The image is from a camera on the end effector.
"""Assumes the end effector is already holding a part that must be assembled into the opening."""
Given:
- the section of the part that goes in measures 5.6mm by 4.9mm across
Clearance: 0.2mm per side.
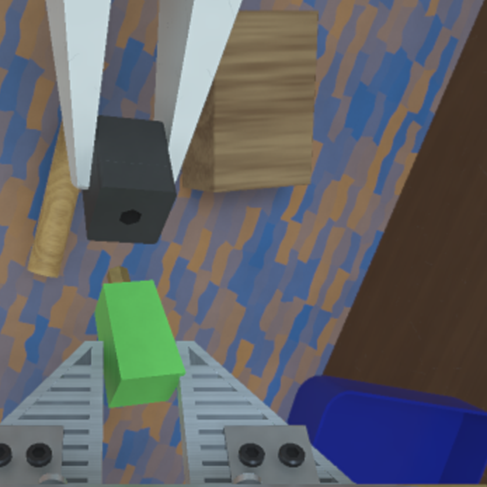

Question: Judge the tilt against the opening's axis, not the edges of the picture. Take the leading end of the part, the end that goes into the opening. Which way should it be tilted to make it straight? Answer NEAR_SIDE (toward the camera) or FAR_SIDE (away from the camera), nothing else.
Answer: FAR_SIDE

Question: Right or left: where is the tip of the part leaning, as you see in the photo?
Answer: left

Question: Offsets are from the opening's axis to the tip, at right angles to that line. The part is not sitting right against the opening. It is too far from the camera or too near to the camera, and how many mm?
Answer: Too far from the camera, by 6.2 mm.

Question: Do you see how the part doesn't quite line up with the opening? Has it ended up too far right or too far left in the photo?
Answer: It's ended up too far left.
